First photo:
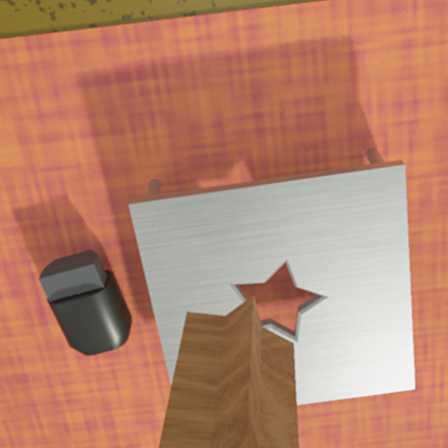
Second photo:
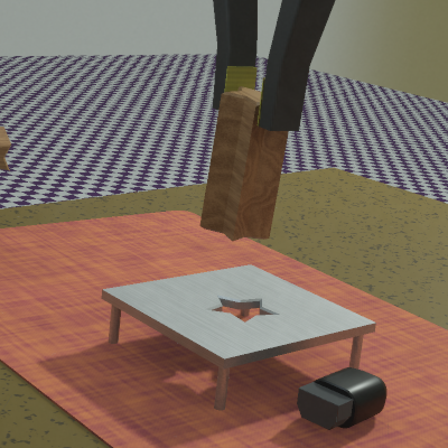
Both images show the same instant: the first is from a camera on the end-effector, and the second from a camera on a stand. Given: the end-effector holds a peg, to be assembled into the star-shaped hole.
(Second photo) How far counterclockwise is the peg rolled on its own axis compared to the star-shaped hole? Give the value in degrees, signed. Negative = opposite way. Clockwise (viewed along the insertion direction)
-8
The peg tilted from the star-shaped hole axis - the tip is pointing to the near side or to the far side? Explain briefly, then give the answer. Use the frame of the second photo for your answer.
If it were straight, the peg would be seen about 74° from end-on
It's seen about 70° from end-on
Its rear end leans 74 - 70 = 4° to the near side, so its tip points to the far side
So: far side
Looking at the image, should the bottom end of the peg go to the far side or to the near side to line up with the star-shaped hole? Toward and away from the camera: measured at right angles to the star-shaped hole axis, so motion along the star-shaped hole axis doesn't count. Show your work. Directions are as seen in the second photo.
The second photo: tip at (234, 230), star-shaped hole at (242, 307)
The first photo: tip at (235, 338), star-shaped hole at (276, 304)
Let g be the gap along the axis, d the offset away from the second photo's camera, and s the offset to the right in the second photo
s ≈ -7.5 mm
In the second photo it looks 34.3 mm out along the axis: 0.94 g + 0.34 d = 34.3
In the first photo it looks -13.0 mm across the axis (right is positive): 0.74 d - 0.68 s = -13.0
Solving: g = 45.3 mm, d = -24.5 mm
So: far side
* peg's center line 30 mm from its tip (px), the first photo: (228, 417)
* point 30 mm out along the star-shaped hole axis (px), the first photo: (284, 357)
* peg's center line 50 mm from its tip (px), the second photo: (253, 126)
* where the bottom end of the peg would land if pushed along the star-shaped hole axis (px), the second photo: (224, 324)
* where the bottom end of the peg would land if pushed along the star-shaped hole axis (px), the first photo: (232, 257)
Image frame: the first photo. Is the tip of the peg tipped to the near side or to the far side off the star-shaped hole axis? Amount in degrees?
0°
